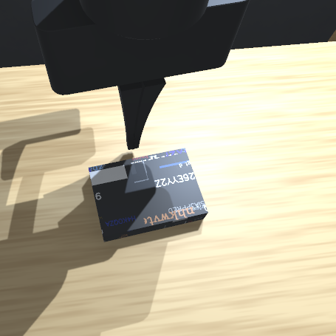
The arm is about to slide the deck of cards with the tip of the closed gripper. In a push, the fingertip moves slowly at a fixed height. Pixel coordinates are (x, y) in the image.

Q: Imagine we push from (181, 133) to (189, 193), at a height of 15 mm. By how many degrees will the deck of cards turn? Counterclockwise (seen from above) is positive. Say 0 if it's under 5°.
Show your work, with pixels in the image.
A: In the image, it goes mostly down.
The center of mass is at (145, 193).
The push's line passes right of the center of mass.
Pushing down, right of the center of mass, turns it clockwise.
Answer: -36
